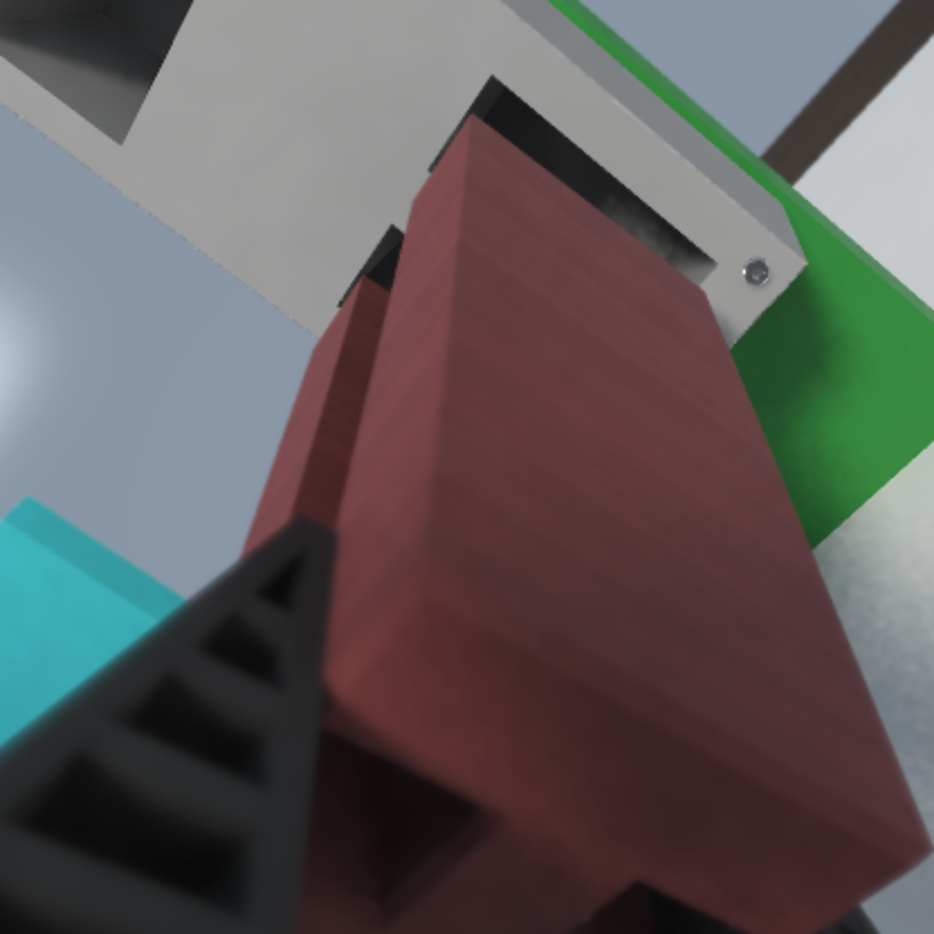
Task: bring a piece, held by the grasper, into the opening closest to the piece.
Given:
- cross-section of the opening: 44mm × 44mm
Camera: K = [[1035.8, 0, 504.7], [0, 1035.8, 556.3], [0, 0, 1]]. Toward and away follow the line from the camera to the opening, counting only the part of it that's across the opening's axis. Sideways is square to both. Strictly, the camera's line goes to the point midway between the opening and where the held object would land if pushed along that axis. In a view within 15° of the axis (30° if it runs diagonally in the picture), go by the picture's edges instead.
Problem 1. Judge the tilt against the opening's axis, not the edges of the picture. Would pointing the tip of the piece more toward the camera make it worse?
Yes
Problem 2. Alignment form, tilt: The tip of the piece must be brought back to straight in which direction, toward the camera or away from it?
The tip must be brought back 2° away from the camera.
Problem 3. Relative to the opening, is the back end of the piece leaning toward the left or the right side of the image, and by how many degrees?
Toward the right side, 10 degrees
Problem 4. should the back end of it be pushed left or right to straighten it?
left
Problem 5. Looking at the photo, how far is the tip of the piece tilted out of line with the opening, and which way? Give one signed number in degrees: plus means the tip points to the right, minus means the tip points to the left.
-10°
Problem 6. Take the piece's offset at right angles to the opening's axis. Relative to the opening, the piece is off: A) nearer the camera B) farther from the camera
B
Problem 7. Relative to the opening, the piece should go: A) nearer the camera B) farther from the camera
A
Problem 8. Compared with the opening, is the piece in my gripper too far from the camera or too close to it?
It's too far from the camera.
